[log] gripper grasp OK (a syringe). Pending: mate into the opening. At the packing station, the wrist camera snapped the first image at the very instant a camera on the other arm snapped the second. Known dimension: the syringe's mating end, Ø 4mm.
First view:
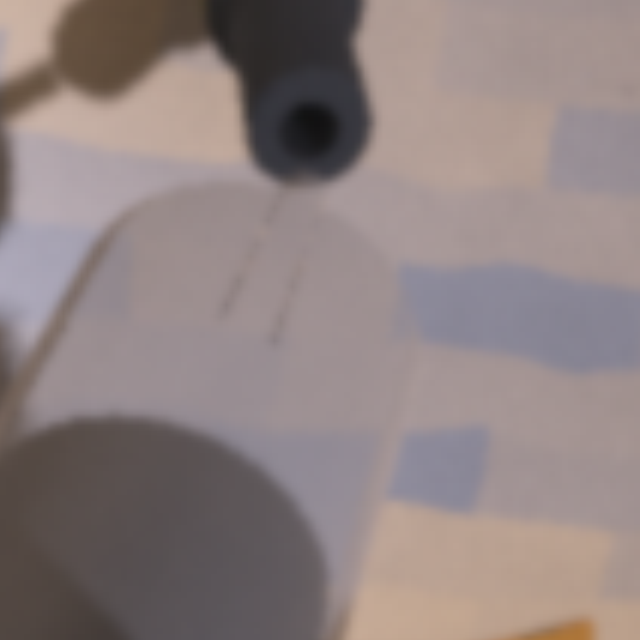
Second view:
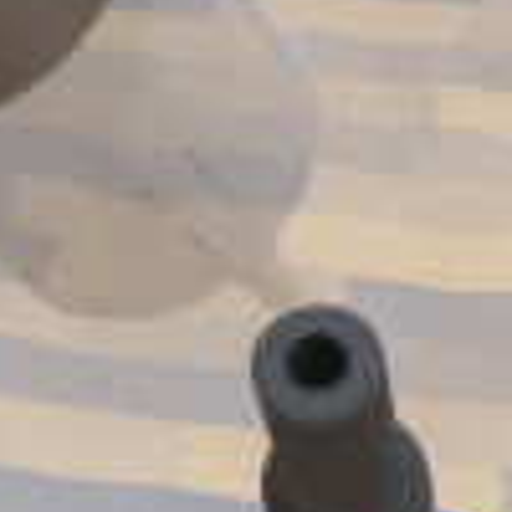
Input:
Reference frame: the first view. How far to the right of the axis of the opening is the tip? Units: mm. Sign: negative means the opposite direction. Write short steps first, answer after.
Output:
Tip at [304, 194], opening at [309, 131]
Gap along the axis ≈ 11.1 mm
Pushed straight in, it lands at [291, 125]
Its miss has a component of 15.8 px to the left
Scale that way ≈ 13.42 px/mm
Offset = 15.8 / 13.42 = 1.2 mm
=> -1.2

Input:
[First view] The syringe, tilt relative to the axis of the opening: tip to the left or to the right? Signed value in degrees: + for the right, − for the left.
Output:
15

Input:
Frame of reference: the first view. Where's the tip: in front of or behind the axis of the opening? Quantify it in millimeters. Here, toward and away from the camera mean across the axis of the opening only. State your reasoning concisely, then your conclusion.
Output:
The first view: tip at [304, 194], opening at [309, 131]
The second view: tip at [281, 290], opening at [317, 362]
Let g be the gap along the axis, d the offset away from the first view's camera, and s the offset to the right in the first view
s ≈ -1.2 mm
In the first view it looks 4.2 mm out along the axis: 0.44 g + 0.9 d + 0.01 s = 4.2
In the second view it looks 5.3 mm out along the axis: 0.42 g - 0.9 d + 0.13 s = 5.3
Solving: g = 11.2 mm, d = -0.8 mm
=> In front, 0.8 mm
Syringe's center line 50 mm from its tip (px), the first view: [123, 621]
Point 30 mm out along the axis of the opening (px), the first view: [351, 339]
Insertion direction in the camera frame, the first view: [0.03, -0.67, 0.74]
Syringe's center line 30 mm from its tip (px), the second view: [90, 92]
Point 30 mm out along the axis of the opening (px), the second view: [270, 162]
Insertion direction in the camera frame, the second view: [0.21, 0.47, 0.86]
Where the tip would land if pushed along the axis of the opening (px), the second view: [297, 358]

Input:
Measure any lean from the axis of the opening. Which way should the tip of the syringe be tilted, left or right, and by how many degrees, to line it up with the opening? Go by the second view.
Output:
Left, 16 degrees

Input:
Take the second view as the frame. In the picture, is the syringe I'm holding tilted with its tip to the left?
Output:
No

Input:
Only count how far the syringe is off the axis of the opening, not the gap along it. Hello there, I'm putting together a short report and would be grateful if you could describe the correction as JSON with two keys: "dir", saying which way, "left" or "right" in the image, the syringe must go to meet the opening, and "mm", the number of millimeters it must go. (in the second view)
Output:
{"dir": "right", "mm": 1.3}

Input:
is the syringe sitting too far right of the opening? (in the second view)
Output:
no
